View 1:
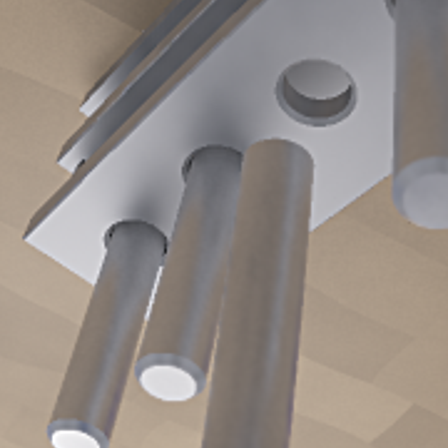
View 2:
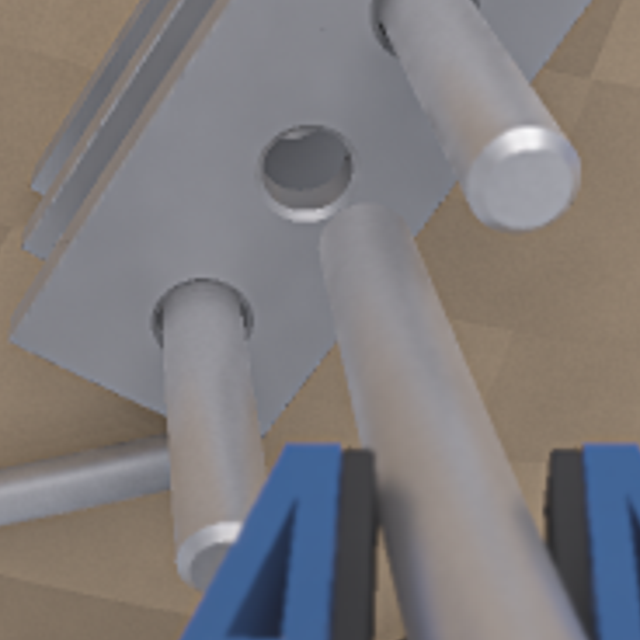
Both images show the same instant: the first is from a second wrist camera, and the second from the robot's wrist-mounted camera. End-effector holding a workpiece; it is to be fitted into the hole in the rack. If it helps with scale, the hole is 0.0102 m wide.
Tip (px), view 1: (278, 157)
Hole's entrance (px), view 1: (316, 93)
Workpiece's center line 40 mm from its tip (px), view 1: (247, 433)
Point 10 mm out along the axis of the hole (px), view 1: (311, 134)
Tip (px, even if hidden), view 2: (365, 244)
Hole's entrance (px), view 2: (308, 174)
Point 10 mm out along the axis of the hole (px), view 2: (319, 216)
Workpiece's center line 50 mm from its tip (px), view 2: (447, 501)
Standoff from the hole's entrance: 16.3 mm
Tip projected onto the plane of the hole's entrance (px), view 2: (342, 172)
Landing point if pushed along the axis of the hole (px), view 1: (290, 88)
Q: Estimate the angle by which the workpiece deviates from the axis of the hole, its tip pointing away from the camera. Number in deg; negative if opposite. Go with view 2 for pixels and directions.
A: 10
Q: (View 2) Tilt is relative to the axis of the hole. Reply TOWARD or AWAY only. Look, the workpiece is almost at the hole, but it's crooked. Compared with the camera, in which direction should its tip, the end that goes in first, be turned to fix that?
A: TOWARD
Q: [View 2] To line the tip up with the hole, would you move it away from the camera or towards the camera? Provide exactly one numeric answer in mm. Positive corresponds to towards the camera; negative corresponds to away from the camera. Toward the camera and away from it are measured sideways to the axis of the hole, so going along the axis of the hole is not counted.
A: 1.0
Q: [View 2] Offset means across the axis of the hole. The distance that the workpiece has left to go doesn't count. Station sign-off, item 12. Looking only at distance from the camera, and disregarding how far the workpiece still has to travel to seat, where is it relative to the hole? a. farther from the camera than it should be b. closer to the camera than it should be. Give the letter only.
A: a
